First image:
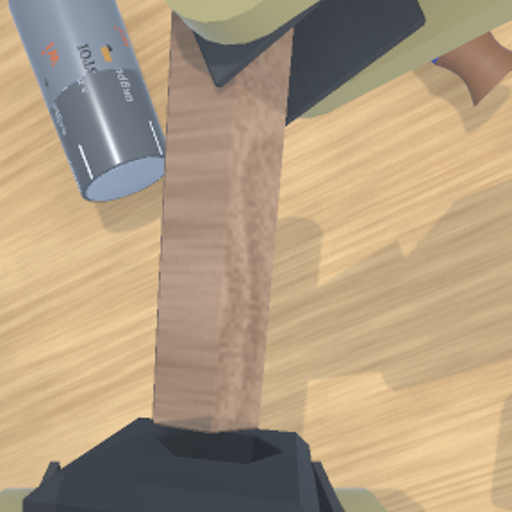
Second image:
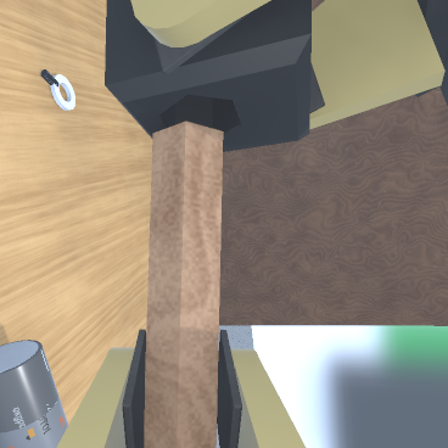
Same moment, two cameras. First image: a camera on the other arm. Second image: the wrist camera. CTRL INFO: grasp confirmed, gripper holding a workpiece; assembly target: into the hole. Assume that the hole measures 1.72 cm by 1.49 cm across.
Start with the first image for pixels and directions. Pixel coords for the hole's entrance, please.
(218, 444)
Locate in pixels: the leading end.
(202, 421)
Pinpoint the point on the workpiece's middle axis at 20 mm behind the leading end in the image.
(212, 279)
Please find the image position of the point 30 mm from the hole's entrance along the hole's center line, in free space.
(234, 215)
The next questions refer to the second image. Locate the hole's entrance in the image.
(201, 120)
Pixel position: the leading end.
(189, 141)
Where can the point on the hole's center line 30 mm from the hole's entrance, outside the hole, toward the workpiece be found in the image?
(200, 264)
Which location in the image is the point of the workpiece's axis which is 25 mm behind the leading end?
(186, 255)
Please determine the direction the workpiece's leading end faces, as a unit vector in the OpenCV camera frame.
[0.03, -1.00, 0.05]
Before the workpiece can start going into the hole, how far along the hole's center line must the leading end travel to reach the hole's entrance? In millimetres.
2.3 mm
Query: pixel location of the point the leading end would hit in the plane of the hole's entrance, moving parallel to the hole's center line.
(189, 130)
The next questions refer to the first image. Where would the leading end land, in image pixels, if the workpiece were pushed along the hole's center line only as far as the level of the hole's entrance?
(202, 436)
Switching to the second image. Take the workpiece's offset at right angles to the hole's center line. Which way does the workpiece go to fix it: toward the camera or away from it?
Toward the camera, 3.9 mm.
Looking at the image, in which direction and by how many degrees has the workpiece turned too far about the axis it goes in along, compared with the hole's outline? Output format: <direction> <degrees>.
clockwise 14.1
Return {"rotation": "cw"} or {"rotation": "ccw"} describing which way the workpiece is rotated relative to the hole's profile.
{"rotation": "cw"}
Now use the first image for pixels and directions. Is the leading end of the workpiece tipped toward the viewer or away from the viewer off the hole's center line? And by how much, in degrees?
Toward, 1.1°
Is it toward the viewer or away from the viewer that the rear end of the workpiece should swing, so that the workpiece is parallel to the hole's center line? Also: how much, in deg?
Toward, 1.1°
